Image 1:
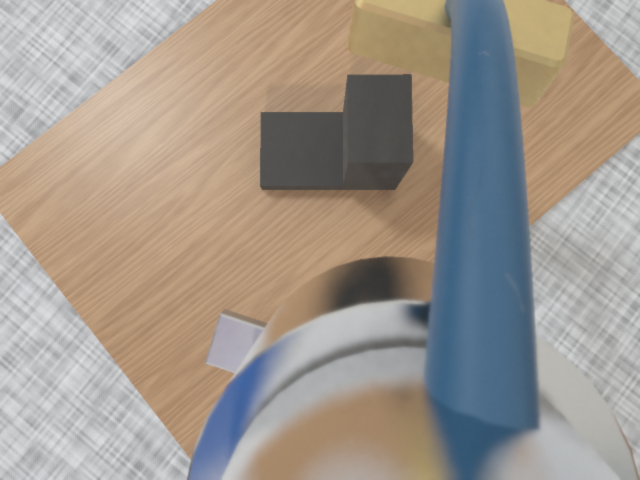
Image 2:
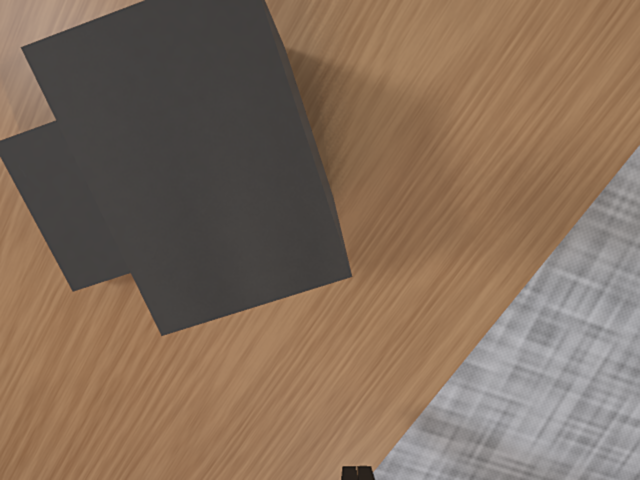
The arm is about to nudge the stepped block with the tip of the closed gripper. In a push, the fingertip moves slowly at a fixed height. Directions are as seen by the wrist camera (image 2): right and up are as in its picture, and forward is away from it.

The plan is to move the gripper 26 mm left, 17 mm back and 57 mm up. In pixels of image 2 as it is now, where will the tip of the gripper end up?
[237, 240]

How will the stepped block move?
It slides along with almost no turn.

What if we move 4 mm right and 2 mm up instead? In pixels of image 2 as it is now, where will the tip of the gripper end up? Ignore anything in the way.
[373, 462]

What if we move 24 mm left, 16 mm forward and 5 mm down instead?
[267, 459]
